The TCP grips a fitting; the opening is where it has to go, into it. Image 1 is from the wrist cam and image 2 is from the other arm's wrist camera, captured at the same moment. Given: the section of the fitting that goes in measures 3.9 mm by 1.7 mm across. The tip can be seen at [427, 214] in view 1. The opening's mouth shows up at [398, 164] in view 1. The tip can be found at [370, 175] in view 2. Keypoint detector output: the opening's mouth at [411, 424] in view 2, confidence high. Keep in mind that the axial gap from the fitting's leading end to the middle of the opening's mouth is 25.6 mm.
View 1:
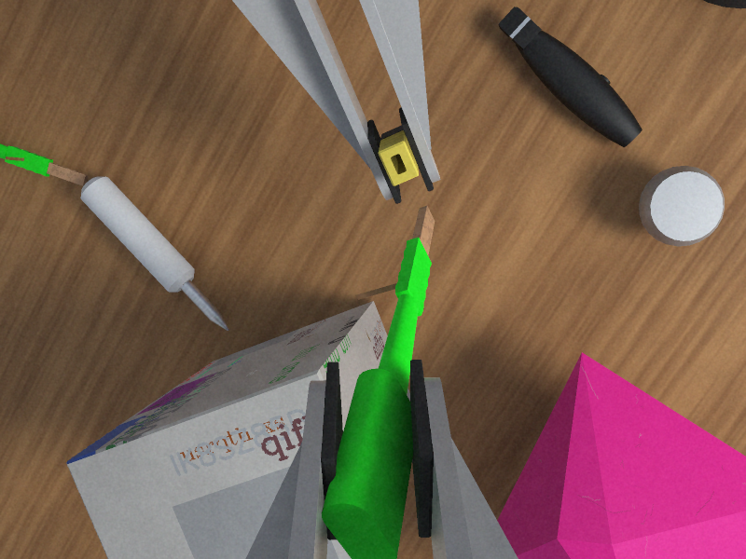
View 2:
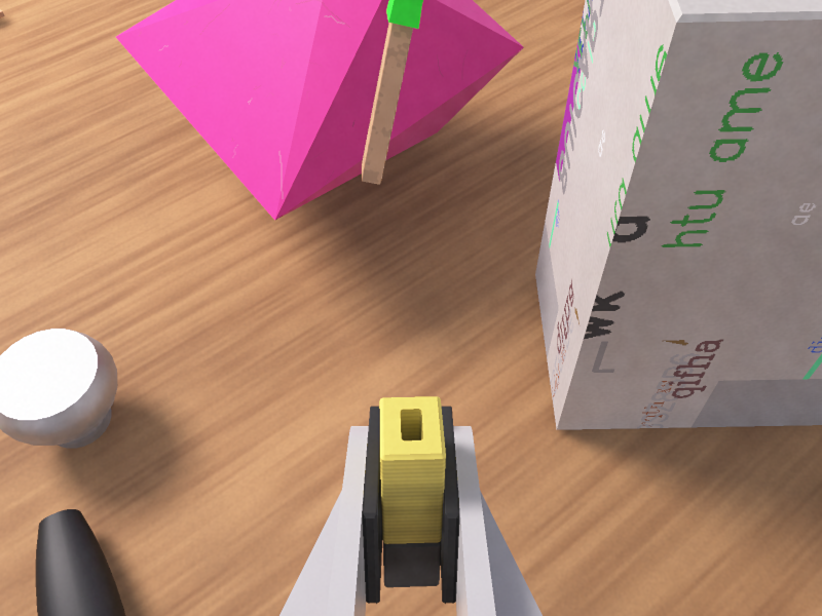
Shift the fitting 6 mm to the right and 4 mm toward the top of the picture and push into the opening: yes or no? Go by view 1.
No. That move goes the wrong way. Tilt the fitting's tail end 7 degrees to the right and 14 degrees toward the top of the picture, pivoting on its tip. Move the fitting 6 mm to the left and 4 mm toward the top of the picture. Then slide it straight in.

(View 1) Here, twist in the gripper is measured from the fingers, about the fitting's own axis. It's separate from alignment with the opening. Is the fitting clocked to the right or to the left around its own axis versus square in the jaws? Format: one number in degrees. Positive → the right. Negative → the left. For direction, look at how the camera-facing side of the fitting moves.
-25

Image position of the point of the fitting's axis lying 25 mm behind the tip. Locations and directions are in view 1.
[411, 290]

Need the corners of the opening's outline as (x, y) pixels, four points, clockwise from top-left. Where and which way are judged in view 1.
[390, 157], [399, 153], [407, 171], [397, 175]

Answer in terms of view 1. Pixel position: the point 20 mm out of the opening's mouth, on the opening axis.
[397, 185]

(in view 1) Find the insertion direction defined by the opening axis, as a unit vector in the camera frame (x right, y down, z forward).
[0.04, -0.37, 0.93]

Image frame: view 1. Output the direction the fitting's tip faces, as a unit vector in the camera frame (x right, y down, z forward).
[0.17, -0.58, 0.80]

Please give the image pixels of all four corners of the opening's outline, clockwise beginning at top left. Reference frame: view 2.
[400, 409], [421, 408], [423, 440], [401, 440]

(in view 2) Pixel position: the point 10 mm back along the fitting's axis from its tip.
[393, 62]

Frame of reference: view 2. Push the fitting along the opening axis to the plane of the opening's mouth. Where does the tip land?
[377, 382]

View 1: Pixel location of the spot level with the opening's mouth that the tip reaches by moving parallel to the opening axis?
[423, 182]
